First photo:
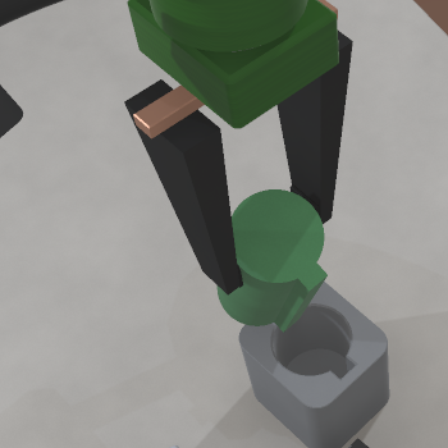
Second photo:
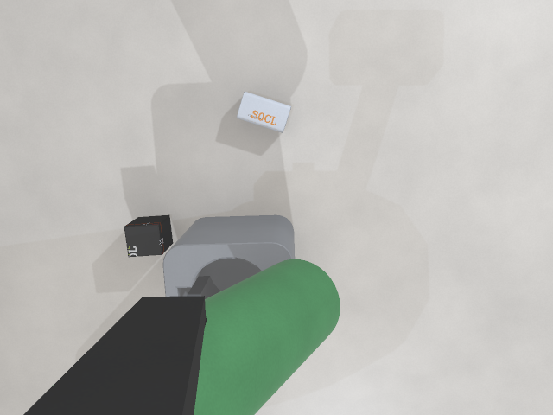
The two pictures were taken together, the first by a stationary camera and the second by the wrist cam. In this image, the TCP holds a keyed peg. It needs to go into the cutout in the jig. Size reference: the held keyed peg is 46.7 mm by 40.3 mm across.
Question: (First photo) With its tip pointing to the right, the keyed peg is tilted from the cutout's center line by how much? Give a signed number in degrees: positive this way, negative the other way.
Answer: -7

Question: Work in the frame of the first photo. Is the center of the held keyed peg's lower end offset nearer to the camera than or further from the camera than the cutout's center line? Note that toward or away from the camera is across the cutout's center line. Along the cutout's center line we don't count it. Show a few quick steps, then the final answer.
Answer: The first photo: tip at [256, 287], cutout at [311, 339]
The second photo: tip at [298, 302], cutout at [230, 297]
Let g be the gap along the axis, d the offset away from the first photo's camera, and s the offset to the right in the first photo
s ≈ -22.4 mm
In the first photo it looks 31.0 mm out along the axis: 0.47 g + 0.88 d + 0.04 s = 31.0
In the second photo it looks 29.8 mm across the axis (right is positive): 0.98 d - 0.2 s = 29.8
Solving: g = 19.5 mm, d = 25.8 mm
Answer: further

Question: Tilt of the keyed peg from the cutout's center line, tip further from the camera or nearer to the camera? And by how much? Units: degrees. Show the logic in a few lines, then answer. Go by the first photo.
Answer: Tip at [256, 287]
50 mm back along its center line: [264, 267]
If it were straight, that would be at [244, 235]
The difference has a component of 31.5 px nearer to the camera
At about 1.77 px/mm, that's 31.5 / 1.77 = 17.8 mm
Its rear end leans asin(17.8 / 50) = 21° that way, so its tip points further from the camera
Answer: further, 21°

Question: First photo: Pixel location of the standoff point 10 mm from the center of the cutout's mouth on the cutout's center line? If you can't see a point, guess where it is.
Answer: [310, 330]

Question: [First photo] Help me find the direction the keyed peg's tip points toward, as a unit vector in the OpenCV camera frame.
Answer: [-0.22, 0.23, 0.95]

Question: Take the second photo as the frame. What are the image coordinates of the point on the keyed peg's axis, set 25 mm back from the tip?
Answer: [275, 318]

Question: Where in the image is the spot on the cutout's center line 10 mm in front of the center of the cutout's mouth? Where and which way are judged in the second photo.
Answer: [227, 305]

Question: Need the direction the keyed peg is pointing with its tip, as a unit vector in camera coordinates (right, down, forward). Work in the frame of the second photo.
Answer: [0.41, -0.10, 0.91]

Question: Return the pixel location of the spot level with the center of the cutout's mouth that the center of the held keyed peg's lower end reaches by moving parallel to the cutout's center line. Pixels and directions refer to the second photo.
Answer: [298, 287]

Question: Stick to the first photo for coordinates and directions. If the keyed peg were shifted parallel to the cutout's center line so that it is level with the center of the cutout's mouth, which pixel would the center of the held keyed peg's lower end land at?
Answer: [261, 305]

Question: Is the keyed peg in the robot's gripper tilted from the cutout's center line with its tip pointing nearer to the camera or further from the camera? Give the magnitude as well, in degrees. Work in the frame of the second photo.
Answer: further, 1°

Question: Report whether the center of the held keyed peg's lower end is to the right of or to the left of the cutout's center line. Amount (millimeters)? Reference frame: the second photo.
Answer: right, 32.2 mm

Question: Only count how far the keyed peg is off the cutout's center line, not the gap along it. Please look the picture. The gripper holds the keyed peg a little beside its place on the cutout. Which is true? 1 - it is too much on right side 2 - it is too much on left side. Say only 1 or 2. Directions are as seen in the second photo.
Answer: 1
